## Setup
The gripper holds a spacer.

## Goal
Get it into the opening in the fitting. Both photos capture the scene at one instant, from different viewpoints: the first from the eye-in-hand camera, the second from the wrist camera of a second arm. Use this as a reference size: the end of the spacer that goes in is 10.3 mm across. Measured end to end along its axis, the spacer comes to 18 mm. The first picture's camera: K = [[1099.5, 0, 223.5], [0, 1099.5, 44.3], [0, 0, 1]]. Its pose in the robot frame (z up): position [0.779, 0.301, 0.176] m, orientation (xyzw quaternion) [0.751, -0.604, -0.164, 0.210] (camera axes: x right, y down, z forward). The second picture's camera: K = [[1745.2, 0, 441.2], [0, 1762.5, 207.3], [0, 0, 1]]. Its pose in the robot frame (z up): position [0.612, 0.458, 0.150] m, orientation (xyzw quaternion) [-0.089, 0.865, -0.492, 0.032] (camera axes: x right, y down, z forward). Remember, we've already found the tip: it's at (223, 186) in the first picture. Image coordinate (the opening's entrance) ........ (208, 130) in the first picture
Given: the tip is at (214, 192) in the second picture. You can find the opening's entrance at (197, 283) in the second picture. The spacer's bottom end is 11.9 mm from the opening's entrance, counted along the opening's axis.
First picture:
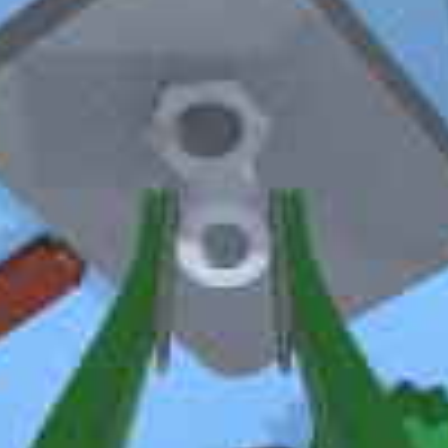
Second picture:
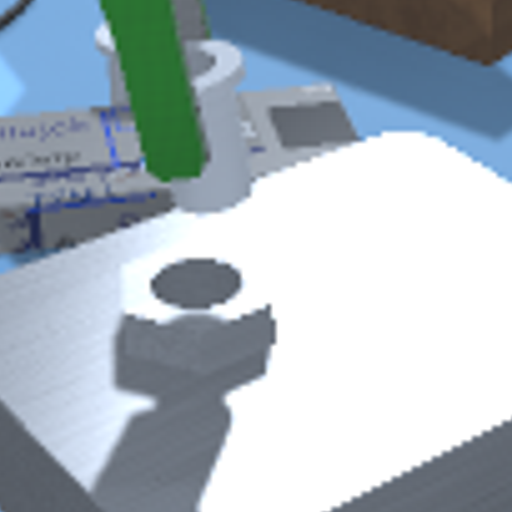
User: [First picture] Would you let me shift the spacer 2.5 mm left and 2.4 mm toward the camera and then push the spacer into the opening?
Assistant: Not yet. Tilt the spacer's rear end 9° away from the camera, pivoting on its tip. Then make that move, and push it straight in.
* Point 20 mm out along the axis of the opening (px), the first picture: (207, 206)
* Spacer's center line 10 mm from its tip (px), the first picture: (223, 218)
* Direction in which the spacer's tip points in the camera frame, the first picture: [0.00, -0.37, 0.93]
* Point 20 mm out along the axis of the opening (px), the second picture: (190, 145)
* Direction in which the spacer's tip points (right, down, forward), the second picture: [0.13, 0.84, 0.52]
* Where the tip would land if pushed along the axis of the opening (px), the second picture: (217, 272)
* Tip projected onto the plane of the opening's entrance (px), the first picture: (223, 142)
